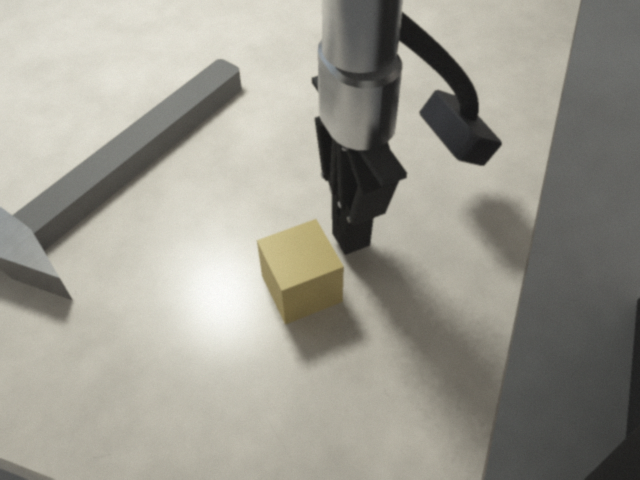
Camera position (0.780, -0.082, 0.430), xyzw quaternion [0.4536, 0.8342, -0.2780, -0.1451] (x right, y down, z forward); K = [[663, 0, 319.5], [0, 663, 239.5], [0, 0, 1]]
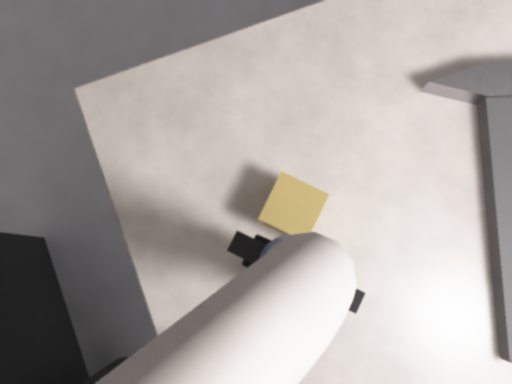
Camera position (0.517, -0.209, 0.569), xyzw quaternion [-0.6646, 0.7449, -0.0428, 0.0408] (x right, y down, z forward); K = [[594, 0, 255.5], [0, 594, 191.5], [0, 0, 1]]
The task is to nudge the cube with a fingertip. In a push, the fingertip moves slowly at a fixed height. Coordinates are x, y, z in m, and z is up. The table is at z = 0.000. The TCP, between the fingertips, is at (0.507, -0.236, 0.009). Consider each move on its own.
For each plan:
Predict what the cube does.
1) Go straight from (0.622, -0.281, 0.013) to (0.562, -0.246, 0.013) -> It slides along with almost no turn.
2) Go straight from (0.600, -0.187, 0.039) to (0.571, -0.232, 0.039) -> It slides along with almost no turn.
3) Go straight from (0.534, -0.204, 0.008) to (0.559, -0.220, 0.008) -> It slides, and turns clockwise by about 10° (seen from above).
